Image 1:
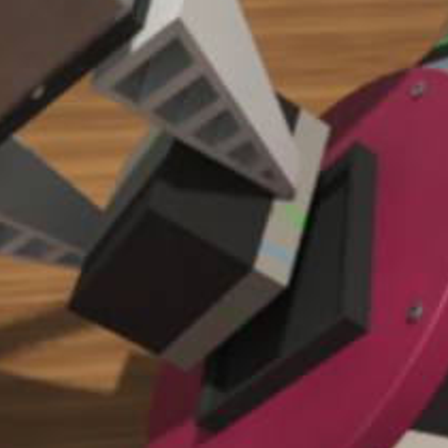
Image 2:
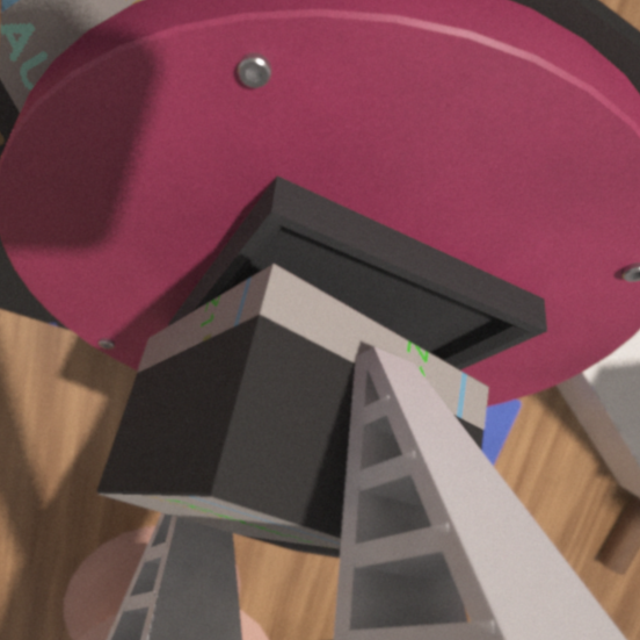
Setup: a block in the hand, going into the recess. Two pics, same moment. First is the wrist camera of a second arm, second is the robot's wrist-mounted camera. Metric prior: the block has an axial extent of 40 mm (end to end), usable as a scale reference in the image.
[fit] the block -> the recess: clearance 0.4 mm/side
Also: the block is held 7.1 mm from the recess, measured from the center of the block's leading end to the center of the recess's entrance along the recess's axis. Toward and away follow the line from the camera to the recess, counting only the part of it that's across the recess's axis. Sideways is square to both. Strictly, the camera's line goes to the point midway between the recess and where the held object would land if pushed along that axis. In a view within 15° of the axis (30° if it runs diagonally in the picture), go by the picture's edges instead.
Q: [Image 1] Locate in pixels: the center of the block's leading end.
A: (257, 253)
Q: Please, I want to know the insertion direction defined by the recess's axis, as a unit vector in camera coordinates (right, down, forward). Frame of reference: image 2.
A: [0.12, -0.90, 0.42]
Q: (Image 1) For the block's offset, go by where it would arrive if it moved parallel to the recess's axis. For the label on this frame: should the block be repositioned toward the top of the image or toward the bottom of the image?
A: Bottom
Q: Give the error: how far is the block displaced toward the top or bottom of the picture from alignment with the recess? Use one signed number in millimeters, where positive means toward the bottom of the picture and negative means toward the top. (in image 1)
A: -4.7 mm
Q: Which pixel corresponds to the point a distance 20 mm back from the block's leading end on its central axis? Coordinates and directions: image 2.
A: (286, 440)
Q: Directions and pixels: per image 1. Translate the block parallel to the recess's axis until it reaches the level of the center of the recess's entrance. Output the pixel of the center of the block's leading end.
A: (276, 265)
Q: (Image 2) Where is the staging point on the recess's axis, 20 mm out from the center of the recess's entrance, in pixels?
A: (326, 418)
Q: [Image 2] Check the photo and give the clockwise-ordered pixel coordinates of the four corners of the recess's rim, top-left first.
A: (282, 233), (516, 332), (363, 405), (182, 348)
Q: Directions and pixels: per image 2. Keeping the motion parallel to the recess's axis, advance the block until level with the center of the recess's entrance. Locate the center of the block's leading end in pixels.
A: (308, 332)
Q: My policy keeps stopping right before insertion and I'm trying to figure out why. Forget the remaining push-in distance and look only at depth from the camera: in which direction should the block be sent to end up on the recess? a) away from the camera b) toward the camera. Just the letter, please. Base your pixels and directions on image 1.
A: b
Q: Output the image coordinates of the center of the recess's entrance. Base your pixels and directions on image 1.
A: (274, 283)
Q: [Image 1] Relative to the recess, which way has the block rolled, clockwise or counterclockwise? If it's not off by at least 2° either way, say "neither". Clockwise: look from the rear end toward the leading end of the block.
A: Clockwise
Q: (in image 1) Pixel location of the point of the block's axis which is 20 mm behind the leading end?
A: (197, 218)
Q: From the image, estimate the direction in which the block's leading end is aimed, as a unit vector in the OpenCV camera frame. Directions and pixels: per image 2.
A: [0.23, -0.91, 0.35]
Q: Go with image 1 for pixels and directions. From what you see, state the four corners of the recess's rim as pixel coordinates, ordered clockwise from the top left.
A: (226, 261), (346, 157), (335, 311), (203, 406)
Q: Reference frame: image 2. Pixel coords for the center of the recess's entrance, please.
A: (332, 341)
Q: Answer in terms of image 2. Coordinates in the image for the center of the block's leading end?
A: (305, 359)
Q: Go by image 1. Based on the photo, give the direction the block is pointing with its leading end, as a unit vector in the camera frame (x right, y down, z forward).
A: [0.82, 0.41, 0.41]
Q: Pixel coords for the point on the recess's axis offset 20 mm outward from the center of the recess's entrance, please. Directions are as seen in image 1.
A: (218, 248)
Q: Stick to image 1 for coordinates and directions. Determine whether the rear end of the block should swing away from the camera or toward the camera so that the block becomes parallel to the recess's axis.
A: Toward
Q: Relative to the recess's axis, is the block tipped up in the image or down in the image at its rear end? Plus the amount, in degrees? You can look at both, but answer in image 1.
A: Down, 2°
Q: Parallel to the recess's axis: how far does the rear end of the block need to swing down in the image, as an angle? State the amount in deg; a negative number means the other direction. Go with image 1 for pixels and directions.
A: -2
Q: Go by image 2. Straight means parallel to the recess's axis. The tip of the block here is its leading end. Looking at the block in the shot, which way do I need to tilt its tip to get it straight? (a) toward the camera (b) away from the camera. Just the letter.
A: b
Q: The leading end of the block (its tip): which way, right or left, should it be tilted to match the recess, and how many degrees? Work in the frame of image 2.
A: Left, 6°
